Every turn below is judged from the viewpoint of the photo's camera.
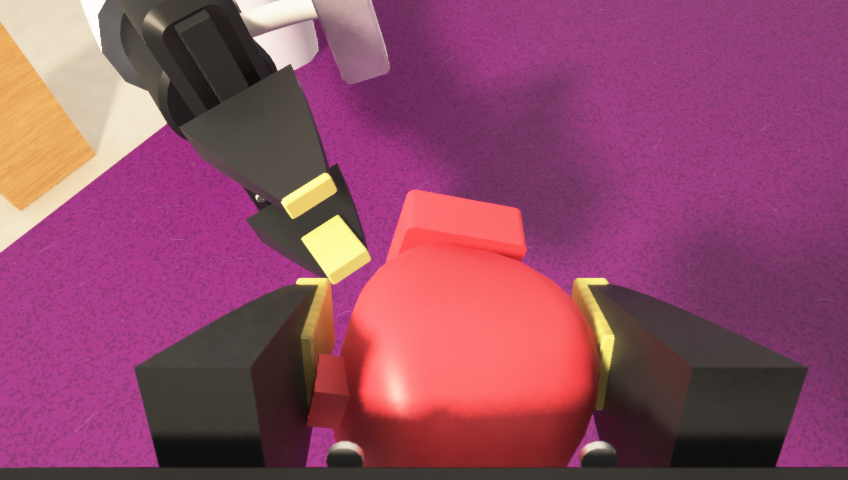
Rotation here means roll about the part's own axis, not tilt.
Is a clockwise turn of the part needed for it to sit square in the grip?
no

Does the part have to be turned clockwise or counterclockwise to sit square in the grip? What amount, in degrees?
counterclockwise, 14°
